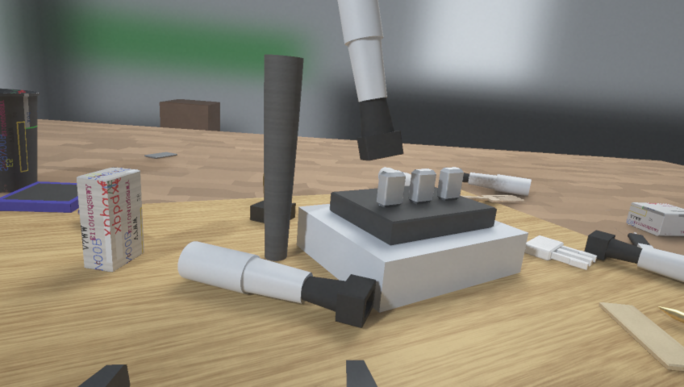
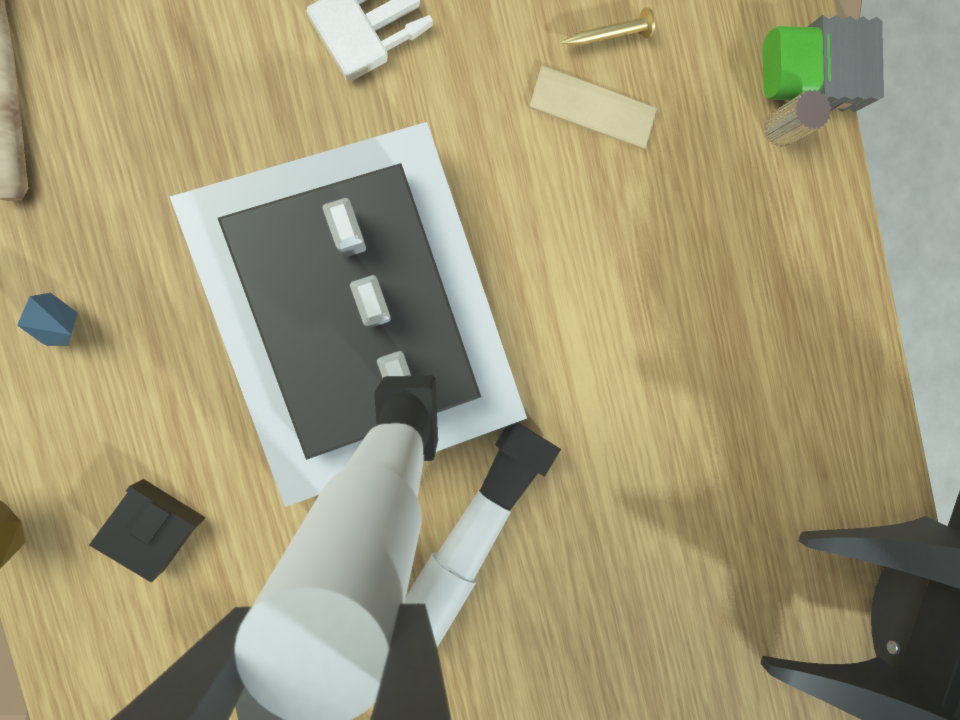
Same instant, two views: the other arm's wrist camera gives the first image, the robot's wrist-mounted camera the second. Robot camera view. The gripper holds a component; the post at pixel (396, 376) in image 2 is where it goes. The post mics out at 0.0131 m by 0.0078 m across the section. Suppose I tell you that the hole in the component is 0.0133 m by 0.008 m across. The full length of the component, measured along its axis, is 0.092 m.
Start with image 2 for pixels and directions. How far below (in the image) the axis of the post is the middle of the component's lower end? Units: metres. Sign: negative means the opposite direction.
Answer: 0.009
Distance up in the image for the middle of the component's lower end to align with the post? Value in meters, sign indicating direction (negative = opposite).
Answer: 0.009
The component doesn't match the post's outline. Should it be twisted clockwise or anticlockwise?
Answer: anticlockwise
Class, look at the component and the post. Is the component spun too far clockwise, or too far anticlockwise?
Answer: clockwise
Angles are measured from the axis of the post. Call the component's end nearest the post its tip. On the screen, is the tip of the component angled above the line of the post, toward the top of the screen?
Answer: Yes
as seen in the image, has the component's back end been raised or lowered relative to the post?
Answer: it's been lowered.
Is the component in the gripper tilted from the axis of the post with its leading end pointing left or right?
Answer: right
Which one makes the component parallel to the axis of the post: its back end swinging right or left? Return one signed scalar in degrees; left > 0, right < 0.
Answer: -8
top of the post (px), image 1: (393, 171)
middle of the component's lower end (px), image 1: (381, 157)
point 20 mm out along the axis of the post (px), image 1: (397, 133)
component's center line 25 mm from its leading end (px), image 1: (374, 108)
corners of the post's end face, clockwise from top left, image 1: (382, 170), (397, 170), (403, 172), (388, 172)
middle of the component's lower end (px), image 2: (410, 410)
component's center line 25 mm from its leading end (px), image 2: (396, 445)
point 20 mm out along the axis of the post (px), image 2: (396, 380)
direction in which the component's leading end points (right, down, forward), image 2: [0.00, -0.24, 0.97]
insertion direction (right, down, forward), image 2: [-0.14, -0.02, 0.99]
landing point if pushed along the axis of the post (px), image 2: (410, 407)
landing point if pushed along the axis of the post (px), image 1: (380, 172)
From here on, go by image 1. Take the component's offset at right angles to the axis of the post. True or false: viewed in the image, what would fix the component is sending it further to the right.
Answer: True
